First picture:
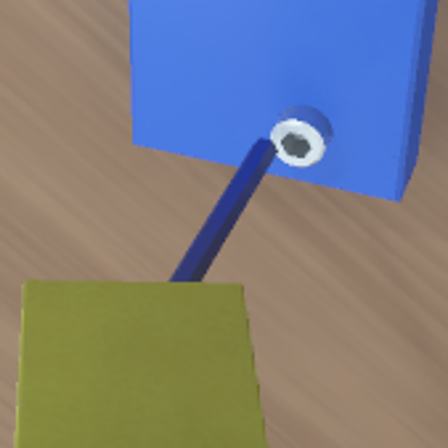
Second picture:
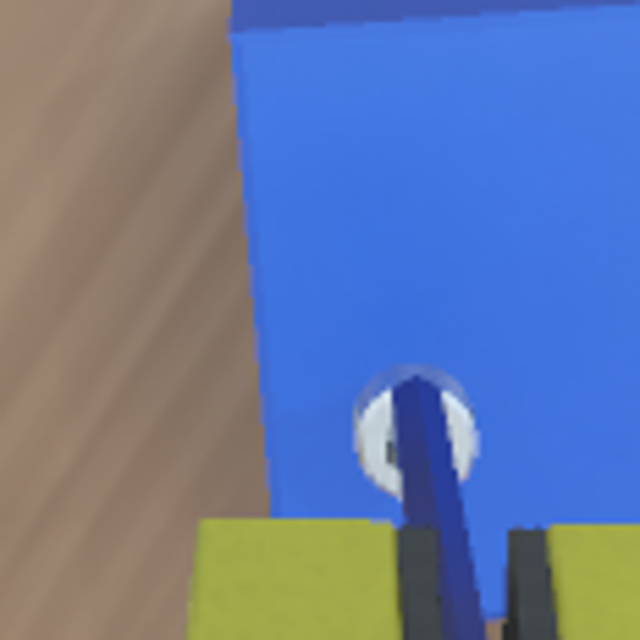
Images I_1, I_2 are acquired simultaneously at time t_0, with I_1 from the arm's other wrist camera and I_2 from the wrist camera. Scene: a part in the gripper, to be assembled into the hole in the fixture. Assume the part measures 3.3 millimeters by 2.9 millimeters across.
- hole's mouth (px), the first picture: (296, 145)
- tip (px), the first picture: (265, 147)
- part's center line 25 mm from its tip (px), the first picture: (193, 267)
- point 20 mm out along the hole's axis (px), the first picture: (245, 239)
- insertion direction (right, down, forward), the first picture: [0.40, -0.56, 0.73]
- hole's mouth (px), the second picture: (417, 445)
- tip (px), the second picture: (416, 401)
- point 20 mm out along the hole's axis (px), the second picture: (438, 588)
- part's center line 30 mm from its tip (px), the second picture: (448, 612)
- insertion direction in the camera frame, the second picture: [0.10, -0.12, 0.99]
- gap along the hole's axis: 2 mm
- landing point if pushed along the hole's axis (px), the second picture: (414, 390)
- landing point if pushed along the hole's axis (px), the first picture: (270, 139)
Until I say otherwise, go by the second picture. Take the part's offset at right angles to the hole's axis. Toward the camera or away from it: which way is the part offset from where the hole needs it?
Toward
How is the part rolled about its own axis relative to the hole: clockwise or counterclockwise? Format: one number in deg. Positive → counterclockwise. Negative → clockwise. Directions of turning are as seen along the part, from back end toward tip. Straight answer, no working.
-3.1
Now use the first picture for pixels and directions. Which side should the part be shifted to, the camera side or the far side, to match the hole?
The camera side, 1 mm.
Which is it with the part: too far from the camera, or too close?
Too far from the camera, 1 mm.
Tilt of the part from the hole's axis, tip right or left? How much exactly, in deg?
right, 1.2 deg
